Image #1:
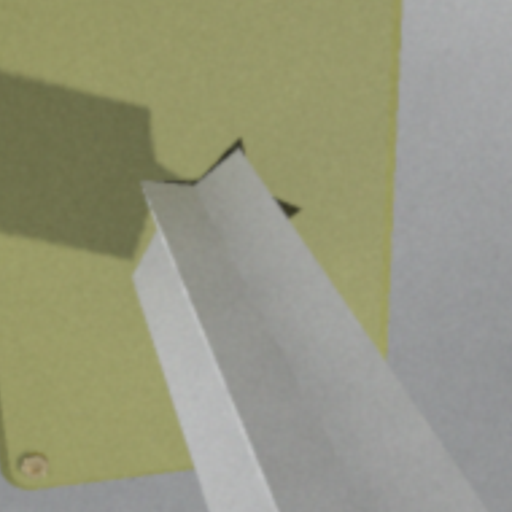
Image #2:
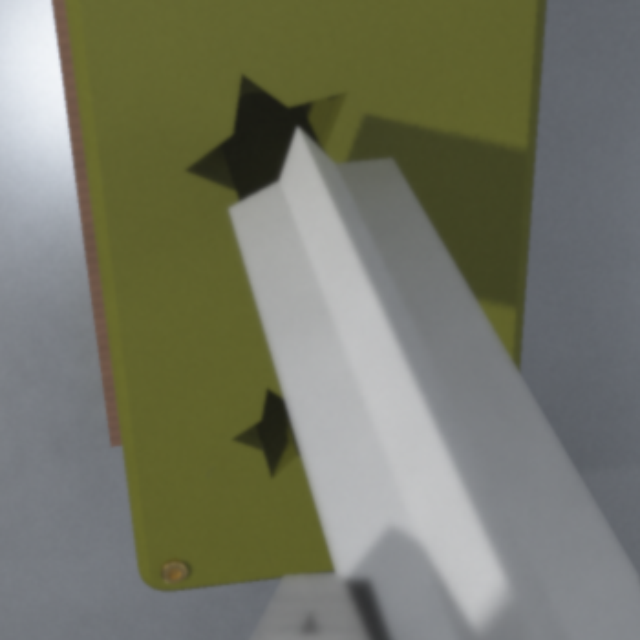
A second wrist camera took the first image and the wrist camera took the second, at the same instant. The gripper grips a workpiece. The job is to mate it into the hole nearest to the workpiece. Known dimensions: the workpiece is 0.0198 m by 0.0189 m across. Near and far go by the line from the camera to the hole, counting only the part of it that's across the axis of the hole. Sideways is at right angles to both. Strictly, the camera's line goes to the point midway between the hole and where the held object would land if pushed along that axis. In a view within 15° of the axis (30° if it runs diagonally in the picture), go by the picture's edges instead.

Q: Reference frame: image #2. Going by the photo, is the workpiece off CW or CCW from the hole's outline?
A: It's off 8° CW.

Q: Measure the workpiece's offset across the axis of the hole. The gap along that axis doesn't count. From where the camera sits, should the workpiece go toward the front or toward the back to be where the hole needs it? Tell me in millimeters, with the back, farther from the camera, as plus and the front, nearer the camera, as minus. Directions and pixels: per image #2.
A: -4.0 mm

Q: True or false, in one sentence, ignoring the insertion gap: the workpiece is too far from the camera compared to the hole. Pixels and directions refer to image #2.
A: True, it is too far from the camera.

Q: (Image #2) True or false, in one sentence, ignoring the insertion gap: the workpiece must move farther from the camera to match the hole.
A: False, it must not move farther from the camera.

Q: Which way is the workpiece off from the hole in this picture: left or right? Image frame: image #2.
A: right

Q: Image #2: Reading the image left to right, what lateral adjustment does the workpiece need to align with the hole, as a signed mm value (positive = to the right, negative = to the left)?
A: -1.9 mm
